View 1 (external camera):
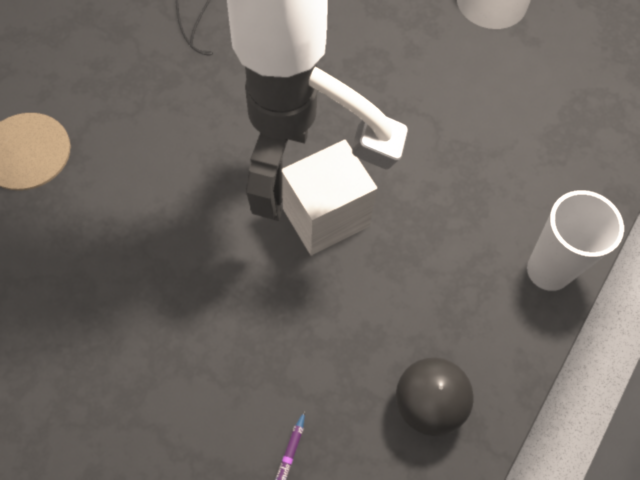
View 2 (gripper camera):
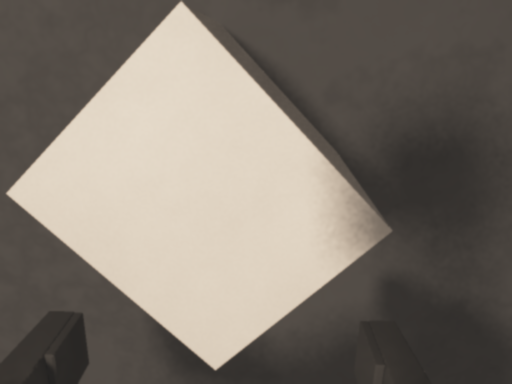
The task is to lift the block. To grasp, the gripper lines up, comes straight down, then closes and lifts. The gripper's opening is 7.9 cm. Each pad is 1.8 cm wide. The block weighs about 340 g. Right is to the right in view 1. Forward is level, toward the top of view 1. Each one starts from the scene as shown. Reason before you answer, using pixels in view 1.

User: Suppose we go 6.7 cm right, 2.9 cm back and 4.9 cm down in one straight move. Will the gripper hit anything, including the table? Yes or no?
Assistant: Path of the gripper's tip: (284, 175) to (350, 224)
Height above the table: 7.8 cm to 2.9 cm
After 2.8 cm, a finger hits the block at (325, 160).
Answer: Yes

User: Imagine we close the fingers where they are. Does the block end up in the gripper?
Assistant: Open fingertips: (272, 209) and (296, 141)
Their height above the table: 7.8 cm
Way in: clear.
The fingers overlap it by 0.7 cm from their tips.
They meet a corner or a slope.
That's too steep for friction to hold.
Answer: No.

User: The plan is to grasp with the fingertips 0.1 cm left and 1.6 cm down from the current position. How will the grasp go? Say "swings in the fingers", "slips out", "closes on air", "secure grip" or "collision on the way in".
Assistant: Open fingertips: (272, 216) and (295, 150)
Their height above the table: 6.2 cm
Way in: clear.
The fingers overlap it by 2.3 cm from their tips.
They meet a corner or a slope.
That's too steep for friction to hold.
Answer: slips out
